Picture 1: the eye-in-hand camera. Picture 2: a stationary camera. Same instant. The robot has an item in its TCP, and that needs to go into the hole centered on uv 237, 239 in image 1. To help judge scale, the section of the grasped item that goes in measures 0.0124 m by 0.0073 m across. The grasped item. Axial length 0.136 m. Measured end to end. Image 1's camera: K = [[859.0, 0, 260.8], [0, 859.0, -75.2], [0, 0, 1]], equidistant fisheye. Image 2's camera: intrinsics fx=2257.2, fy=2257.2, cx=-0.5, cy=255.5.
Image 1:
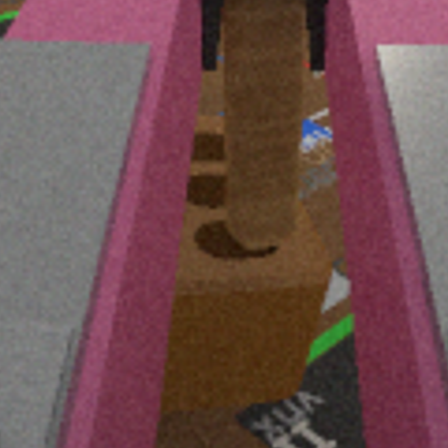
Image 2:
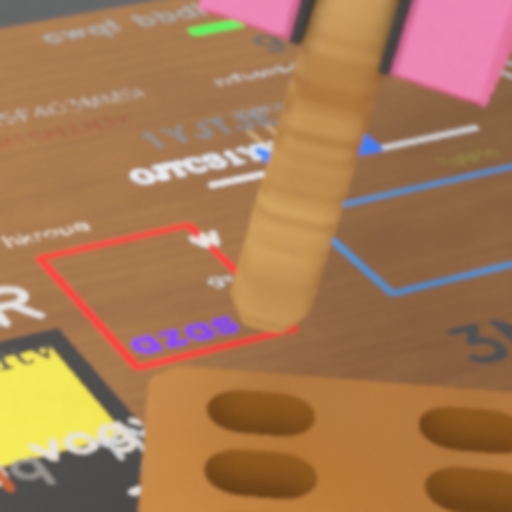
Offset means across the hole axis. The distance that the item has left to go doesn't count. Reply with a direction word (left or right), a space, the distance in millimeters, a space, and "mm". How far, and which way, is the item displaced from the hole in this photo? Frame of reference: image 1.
right 4.5 mm

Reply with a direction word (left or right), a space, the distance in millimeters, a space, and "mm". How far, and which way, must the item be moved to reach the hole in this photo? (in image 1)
left 4.5 mm

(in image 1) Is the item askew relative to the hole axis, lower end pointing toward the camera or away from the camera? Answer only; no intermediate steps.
away

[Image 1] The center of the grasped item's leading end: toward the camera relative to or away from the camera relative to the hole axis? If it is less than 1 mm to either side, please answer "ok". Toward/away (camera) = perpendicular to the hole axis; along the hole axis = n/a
toward

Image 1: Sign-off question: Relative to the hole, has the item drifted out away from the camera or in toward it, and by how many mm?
In toward the camera, 9.9 mm

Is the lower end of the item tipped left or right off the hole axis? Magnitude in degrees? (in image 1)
right, 8 degrees

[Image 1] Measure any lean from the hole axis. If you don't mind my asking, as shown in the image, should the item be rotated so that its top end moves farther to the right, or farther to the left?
Its top end should move 8° farther to the right.
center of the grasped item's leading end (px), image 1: [262, 239]
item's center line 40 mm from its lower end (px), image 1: [264, 38]
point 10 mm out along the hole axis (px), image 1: [245, 198]
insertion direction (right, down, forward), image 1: [-0.16, 0.93, 0.33]
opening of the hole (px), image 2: [260, 412]
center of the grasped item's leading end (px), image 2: [264, 321]
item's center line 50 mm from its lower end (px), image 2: [349, 35]
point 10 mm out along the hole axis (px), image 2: [266, 357]
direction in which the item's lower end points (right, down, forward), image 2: [-0.17, 0.82, 0.55]
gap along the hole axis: 9.2 mm
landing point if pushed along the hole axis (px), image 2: [258, 371]
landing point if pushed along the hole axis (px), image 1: [254, 277]

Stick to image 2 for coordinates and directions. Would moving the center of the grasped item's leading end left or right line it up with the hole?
right

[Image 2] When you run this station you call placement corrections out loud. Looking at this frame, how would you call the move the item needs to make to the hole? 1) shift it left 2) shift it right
2
